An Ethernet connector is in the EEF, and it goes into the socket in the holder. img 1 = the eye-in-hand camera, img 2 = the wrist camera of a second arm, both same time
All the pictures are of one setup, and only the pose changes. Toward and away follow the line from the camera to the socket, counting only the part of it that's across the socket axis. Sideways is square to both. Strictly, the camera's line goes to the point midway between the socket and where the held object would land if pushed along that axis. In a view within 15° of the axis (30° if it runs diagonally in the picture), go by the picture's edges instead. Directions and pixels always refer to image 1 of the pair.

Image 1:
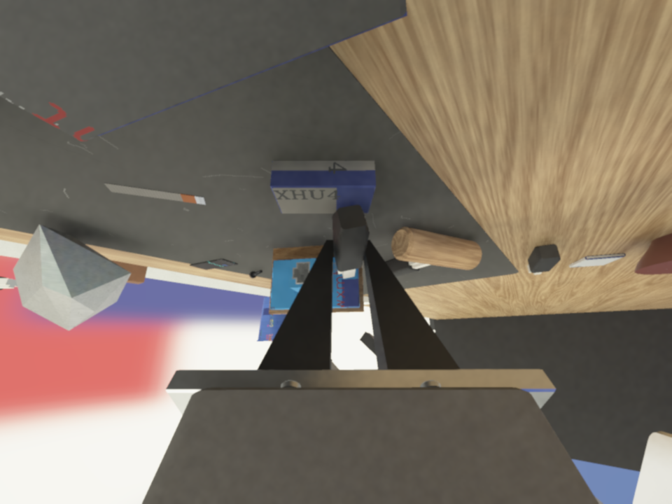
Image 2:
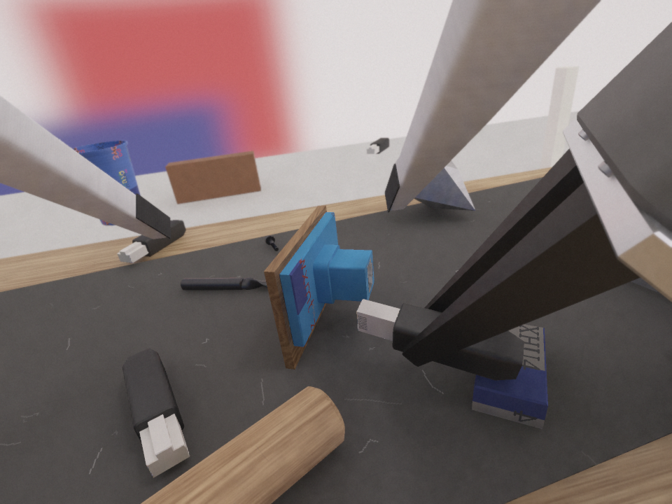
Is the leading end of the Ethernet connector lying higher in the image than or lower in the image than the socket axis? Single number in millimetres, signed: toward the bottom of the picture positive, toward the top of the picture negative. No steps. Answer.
-1
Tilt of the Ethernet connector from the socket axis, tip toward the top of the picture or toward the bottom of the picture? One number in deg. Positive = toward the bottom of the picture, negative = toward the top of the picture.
6
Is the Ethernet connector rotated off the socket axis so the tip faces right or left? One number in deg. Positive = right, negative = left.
-9
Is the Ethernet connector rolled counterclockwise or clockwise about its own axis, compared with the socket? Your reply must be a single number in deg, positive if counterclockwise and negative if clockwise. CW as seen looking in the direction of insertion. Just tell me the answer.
12
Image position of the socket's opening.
(302, 272)
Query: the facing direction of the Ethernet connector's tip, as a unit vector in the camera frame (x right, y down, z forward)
[0.00, 0.42, 0.91]

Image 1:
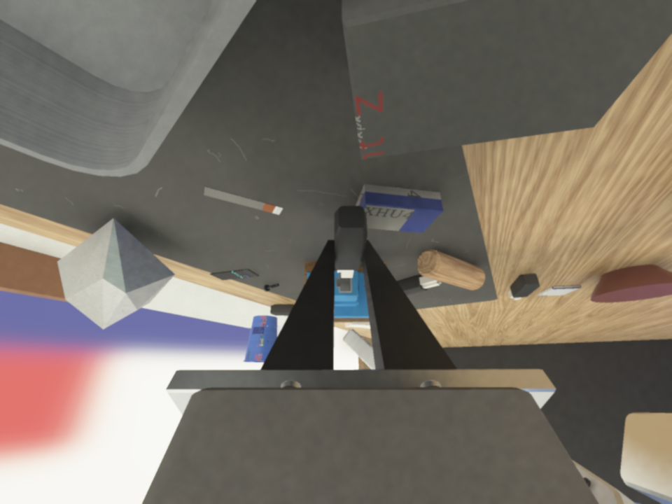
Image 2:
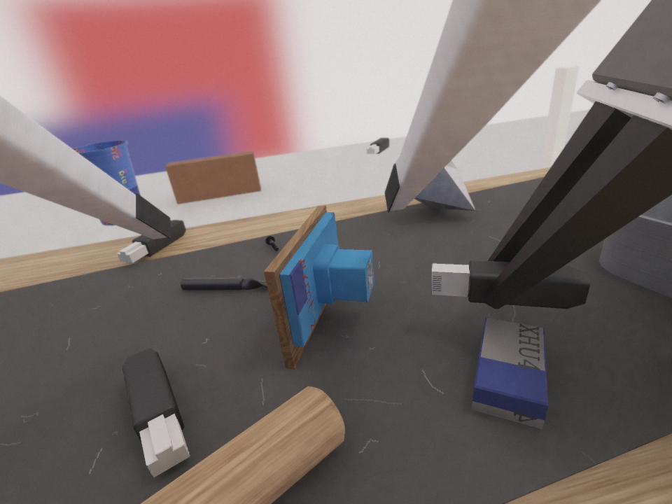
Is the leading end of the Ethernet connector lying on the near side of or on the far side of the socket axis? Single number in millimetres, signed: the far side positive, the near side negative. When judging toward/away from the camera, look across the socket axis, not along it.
0
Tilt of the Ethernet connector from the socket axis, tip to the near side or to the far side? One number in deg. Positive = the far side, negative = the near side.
0
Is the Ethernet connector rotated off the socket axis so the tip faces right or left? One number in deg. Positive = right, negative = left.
0
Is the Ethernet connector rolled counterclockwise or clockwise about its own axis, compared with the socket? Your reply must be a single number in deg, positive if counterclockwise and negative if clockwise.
0
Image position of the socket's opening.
(345, 282)
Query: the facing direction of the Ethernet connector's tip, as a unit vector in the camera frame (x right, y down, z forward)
[0.00, 0.42, 0.91]

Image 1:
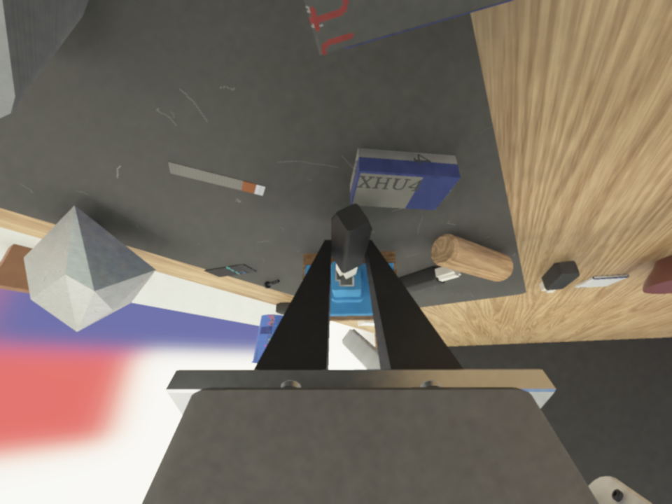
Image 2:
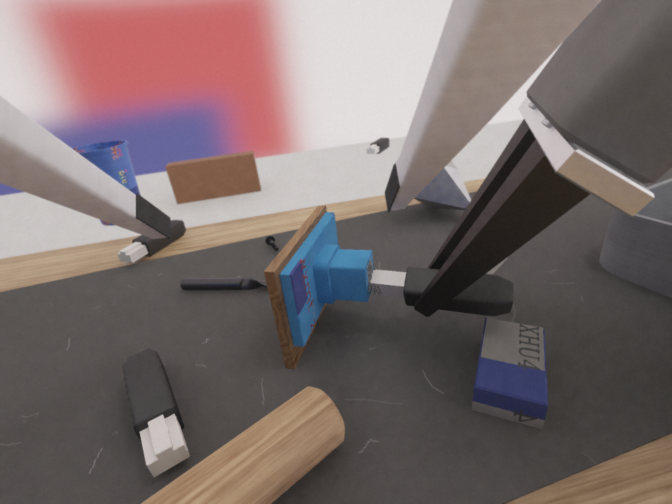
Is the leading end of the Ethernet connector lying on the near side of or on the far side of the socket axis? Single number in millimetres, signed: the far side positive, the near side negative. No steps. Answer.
4
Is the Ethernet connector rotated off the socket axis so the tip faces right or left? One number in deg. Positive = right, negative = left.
-5
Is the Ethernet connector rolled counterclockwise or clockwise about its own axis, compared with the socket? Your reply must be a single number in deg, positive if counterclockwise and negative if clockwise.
29
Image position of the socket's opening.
(346, 275)
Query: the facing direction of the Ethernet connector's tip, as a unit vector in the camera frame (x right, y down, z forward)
[-0.01, 0.42, 0.91]

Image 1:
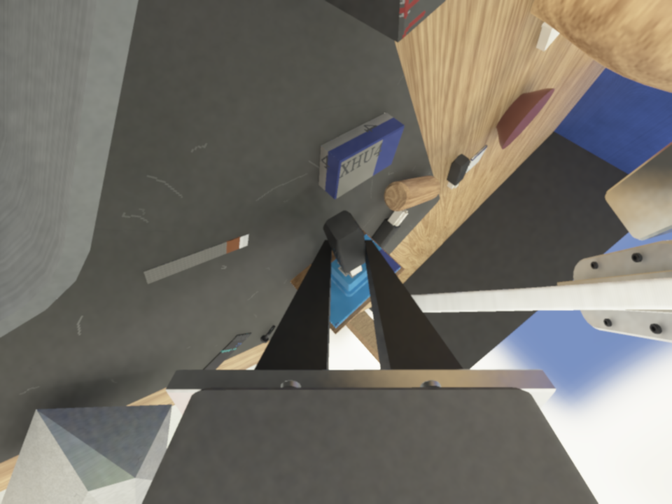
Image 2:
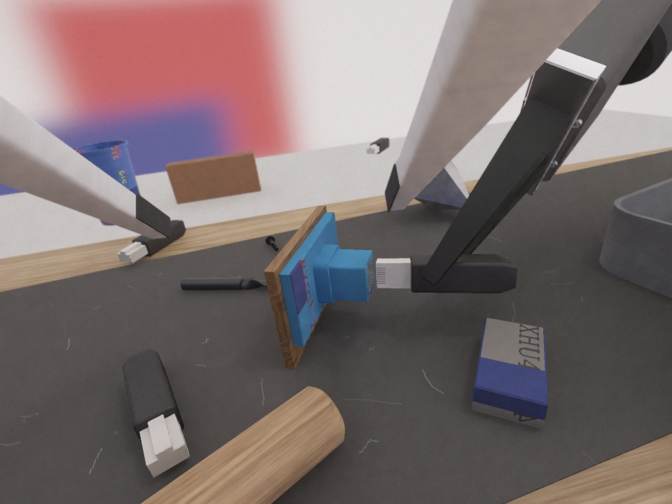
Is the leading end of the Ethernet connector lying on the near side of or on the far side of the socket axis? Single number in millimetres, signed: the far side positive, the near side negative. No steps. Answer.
-1
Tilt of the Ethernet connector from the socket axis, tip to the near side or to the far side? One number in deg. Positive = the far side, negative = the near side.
4
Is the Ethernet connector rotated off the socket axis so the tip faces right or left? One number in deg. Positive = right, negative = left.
5
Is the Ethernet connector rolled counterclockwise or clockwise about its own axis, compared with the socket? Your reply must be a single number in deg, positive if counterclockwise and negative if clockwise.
-12
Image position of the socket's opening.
(349, 265)
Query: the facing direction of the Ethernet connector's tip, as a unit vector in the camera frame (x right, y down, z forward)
[0.12, 0.33, 0.94]

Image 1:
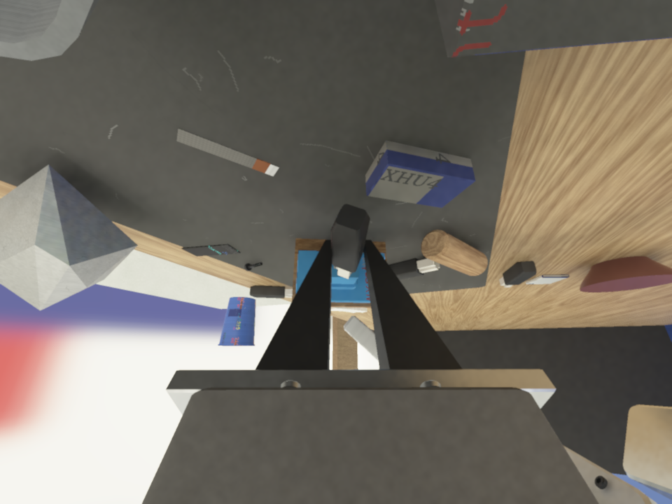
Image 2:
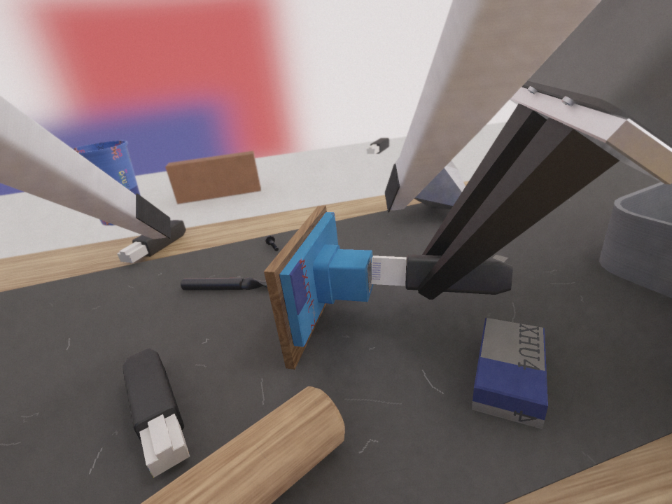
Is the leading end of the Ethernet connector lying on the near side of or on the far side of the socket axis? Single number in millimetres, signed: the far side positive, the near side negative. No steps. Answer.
-3
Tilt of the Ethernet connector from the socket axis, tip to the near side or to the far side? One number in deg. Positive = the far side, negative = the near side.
-1
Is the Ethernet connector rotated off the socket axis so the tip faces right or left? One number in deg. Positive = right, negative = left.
7
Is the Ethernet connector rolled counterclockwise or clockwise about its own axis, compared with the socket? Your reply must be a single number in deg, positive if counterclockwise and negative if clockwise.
-22
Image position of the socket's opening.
(344, 263)
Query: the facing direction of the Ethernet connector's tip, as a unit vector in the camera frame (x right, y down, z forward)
[0.00, 0.42, 0.91]

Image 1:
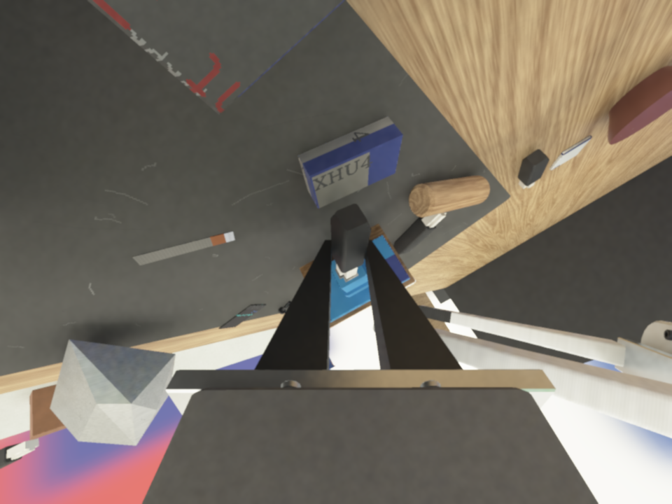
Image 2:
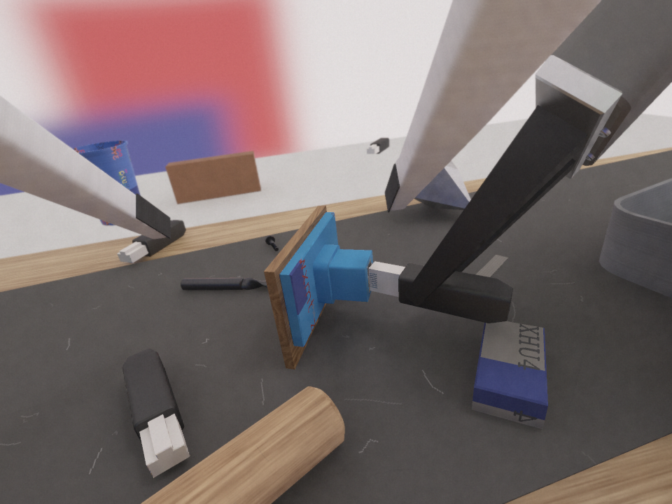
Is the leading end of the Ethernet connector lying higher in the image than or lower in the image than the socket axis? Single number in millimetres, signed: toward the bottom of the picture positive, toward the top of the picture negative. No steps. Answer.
0
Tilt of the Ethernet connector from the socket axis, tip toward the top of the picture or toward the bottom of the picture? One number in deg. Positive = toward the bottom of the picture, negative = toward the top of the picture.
7
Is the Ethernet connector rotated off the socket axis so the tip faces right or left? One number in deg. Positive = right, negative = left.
-13
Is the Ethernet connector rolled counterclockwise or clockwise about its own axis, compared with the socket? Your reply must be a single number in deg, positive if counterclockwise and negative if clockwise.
0
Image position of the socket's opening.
(346, 269)
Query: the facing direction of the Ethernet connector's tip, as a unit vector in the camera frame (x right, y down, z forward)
[0.00, 0.42, 0.91]
